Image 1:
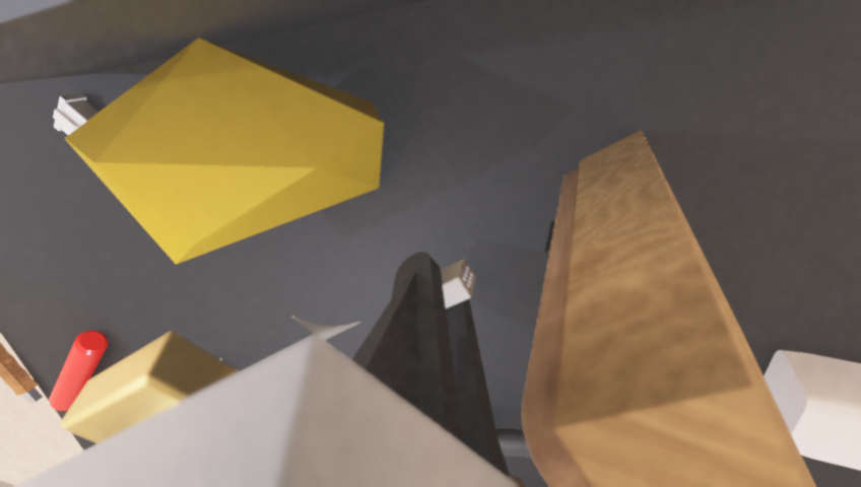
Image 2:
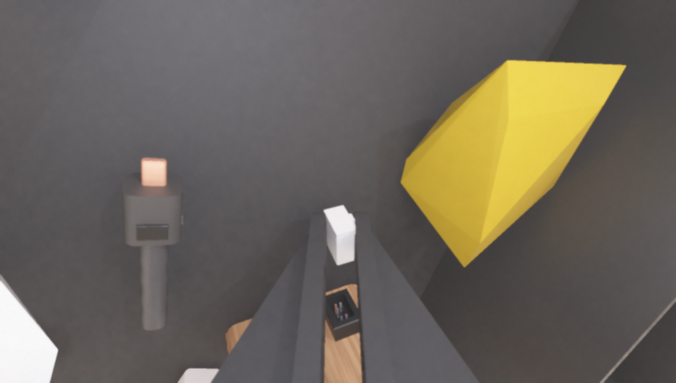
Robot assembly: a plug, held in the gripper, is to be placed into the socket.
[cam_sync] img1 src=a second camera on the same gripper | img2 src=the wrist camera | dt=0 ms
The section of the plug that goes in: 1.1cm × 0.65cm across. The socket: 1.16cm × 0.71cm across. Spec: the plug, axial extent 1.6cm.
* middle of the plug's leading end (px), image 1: (468, 277)
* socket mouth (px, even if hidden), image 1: (559, 257)
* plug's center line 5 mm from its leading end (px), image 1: (451, 284)
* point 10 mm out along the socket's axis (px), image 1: (520, 273)
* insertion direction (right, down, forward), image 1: [0.79, -0.39, -0.48]
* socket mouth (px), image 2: (340, 307)
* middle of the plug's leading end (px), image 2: (340, 252)
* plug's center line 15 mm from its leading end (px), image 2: (340, 221)
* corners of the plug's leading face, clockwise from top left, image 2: (326, 243), (343, 239), (354, 260), (337, 265)
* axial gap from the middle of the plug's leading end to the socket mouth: 24.0 mm
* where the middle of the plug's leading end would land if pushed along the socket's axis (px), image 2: (344, 298)
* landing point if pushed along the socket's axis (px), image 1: (554, 240)

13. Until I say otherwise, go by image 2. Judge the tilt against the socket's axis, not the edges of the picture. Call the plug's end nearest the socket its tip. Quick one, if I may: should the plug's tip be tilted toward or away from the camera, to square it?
Toward

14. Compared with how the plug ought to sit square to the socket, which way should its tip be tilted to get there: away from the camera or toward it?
Toward it

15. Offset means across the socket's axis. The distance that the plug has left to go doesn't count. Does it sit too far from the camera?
Yes.

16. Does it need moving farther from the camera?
No.

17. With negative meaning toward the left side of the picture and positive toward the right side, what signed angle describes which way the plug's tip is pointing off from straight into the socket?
-3.1°

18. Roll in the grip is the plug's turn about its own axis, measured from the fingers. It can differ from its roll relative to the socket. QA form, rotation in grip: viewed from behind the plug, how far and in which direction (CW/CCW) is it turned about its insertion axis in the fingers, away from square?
20.0° CCW

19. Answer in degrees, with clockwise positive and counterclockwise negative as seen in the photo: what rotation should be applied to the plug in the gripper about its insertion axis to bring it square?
+20.0°

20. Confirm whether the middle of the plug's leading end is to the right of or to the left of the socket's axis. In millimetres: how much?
right, 1.8 mm

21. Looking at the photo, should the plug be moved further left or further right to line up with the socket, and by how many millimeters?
Further left, 1.8 mm

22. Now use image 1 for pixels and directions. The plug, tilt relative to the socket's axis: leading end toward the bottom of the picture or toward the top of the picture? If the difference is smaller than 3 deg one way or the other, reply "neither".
neither
